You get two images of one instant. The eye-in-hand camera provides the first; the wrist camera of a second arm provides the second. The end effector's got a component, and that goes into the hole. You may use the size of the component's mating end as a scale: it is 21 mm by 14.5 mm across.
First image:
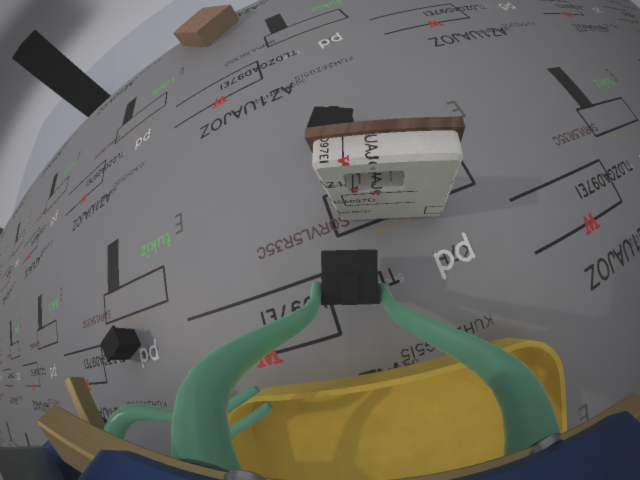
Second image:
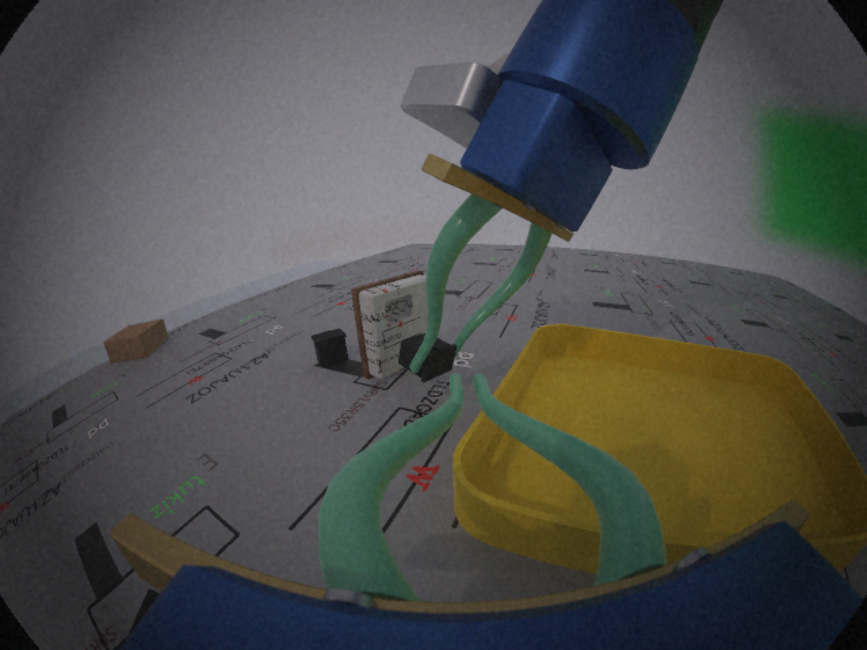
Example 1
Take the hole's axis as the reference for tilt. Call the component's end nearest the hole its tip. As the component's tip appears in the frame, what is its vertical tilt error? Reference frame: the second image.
Tip tilted up
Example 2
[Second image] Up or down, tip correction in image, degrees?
Down 9°
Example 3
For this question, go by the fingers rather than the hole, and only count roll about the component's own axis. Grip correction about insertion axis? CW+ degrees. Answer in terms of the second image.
+7°
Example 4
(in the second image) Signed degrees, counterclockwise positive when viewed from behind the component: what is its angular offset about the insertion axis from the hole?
-7
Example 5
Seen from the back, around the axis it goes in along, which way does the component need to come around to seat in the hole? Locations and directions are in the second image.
Counterclockwise
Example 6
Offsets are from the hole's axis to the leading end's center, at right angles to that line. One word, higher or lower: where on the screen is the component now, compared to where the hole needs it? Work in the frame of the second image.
lower
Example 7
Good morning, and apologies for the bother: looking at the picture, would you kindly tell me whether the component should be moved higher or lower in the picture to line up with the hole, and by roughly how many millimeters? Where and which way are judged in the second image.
Higher, by 18 mm
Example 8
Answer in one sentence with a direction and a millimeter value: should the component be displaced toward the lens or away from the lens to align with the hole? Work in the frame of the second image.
It should be displaced 3 mm away from the lens.
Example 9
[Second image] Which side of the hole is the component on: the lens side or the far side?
the lens side
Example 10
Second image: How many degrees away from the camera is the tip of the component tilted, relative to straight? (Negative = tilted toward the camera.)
-5°
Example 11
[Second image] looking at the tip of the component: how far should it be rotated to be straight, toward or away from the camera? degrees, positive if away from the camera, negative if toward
+5°
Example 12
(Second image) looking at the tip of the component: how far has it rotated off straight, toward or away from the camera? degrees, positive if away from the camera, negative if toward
-5°
